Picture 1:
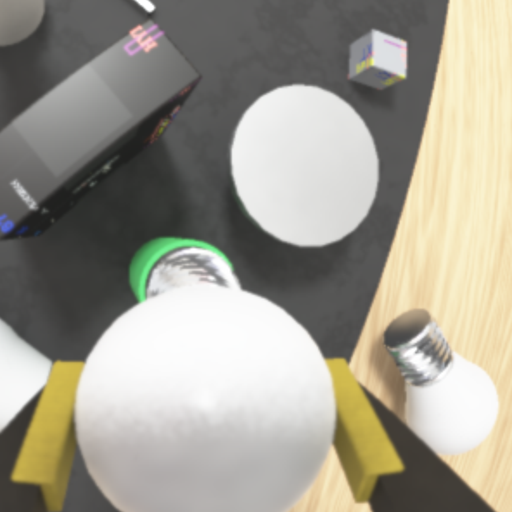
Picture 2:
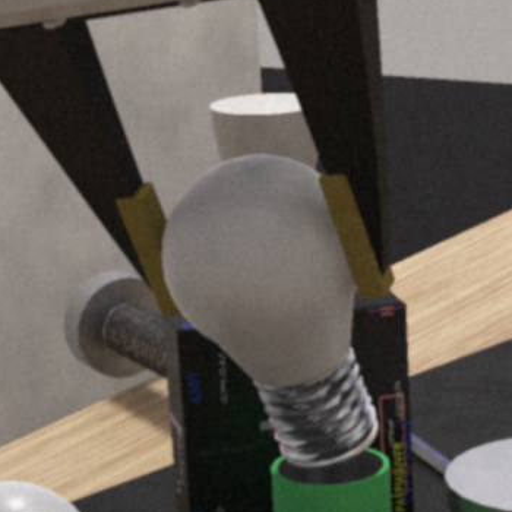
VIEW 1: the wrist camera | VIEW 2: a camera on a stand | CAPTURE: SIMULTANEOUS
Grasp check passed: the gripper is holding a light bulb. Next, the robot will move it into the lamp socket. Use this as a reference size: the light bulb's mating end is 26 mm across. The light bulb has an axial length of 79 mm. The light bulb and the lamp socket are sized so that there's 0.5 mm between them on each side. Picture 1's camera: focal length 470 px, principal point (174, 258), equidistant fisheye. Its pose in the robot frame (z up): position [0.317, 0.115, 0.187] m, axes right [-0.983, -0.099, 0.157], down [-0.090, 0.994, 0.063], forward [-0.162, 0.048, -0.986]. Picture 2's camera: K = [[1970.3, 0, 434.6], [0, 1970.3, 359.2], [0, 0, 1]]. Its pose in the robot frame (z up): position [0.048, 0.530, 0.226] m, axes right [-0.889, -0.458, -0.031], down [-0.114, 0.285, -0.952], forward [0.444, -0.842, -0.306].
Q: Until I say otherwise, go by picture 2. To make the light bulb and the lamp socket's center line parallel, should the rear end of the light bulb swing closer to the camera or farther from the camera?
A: farther
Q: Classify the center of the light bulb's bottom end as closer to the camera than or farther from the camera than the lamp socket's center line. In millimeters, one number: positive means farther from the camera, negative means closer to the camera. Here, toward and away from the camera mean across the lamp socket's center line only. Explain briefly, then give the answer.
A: Picture 2: leading end at (331, 440), lamp socket at (330, 465)
Picture 1: leading end at (193, 288), lamp socket at (189, 290)
Let g be the gap along the axis, d the offset away from picture 2's camera, and s the offset to the right in picture 2
s ≈ 0.6 mm
In picture 2 it looks 6.2 mm out along the axis: 0.94 g + 0.35 d = 6.2
In picture 1 it looks 0.7 mm out along the axis: 0.23 g - 0.85 d + 0.48 s = 0.7
Solving: g = 6.2 mm, d = 1.2 mm
Answer: +1.2
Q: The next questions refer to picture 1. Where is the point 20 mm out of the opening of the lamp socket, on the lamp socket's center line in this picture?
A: (203, 300)
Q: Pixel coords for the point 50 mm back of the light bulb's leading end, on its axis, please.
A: (203, 395)
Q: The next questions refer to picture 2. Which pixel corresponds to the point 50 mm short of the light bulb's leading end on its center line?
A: (269, 273)
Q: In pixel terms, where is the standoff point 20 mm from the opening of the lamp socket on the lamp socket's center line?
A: (326, 390)
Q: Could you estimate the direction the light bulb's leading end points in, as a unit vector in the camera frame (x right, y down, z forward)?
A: [0.27, 0.82, 0.50]
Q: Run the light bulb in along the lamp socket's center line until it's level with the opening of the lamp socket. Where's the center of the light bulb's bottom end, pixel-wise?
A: (332, 463)
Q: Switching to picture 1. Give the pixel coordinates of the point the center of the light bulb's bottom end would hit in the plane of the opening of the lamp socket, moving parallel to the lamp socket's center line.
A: (189, 285)
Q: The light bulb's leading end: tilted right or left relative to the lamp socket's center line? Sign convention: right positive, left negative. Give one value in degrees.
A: +8
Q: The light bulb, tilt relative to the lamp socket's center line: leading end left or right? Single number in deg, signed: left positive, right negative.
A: -8
